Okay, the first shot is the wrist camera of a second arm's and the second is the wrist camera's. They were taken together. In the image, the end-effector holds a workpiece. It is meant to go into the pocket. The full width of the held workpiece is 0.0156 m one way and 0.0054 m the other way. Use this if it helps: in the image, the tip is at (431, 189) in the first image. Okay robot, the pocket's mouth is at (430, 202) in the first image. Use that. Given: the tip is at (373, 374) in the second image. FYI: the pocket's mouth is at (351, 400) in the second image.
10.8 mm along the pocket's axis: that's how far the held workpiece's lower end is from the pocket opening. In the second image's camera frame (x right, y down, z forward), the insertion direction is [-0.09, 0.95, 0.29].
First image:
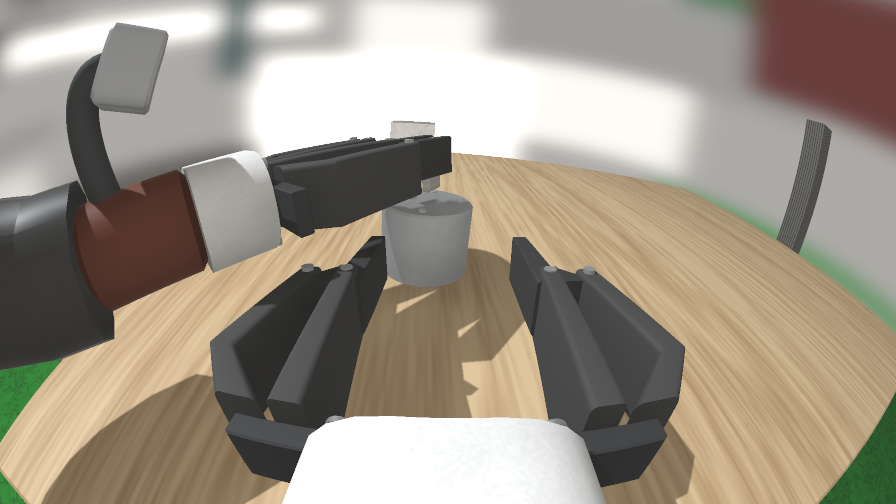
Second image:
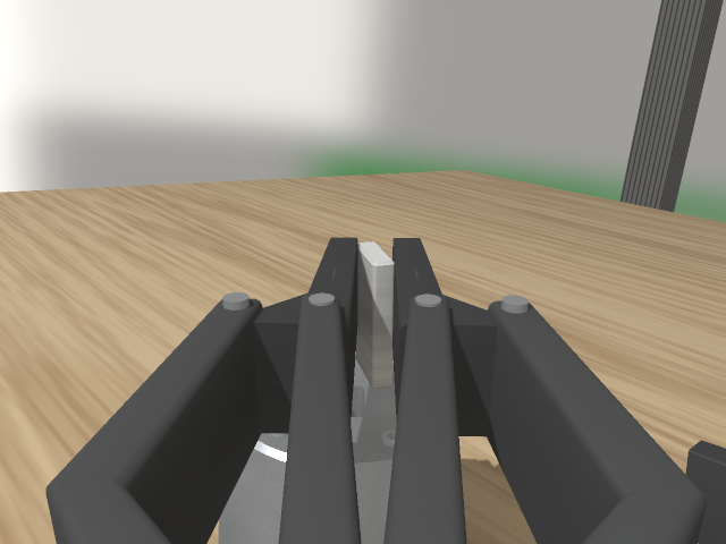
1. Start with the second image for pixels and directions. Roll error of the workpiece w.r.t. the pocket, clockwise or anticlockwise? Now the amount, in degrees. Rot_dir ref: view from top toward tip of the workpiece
anticlockwise, 17°

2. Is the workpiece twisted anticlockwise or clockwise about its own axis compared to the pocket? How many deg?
anticlockwise, 17°

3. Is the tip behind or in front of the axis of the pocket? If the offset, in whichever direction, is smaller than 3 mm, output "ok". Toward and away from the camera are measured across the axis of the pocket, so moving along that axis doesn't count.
in front

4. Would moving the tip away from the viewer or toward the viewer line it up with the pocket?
away

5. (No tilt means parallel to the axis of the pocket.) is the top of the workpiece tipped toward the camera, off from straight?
yes

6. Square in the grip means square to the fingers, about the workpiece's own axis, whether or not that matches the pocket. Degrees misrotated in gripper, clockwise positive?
-17°

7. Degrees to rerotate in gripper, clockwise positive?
+17°

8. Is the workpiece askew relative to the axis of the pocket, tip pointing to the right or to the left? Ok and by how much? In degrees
right, 5°

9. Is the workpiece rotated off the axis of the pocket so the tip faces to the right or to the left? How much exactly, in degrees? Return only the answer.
right, 5°
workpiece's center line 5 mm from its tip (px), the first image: (431, 181)
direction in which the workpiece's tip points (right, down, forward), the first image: [0.02, 0.90, 0.44]
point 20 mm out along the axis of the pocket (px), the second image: (357, 330)
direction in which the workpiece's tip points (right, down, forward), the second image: [0.00, 0.94, 0.35]
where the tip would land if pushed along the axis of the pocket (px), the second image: (370, 412)
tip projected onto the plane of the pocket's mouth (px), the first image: (430, 205)

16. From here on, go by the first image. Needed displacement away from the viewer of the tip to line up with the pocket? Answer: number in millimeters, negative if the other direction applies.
7

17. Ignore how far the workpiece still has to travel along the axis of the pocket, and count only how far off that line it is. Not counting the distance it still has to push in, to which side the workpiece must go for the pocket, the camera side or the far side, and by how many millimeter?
To the far side, 7 mm.

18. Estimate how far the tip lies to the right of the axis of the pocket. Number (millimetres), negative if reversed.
0

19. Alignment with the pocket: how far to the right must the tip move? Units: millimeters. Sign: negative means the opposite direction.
0

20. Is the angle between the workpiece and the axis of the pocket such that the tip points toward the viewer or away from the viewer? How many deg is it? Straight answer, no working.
0°

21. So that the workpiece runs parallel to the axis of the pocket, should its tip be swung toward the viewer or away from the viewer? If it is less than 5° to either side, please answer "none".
none
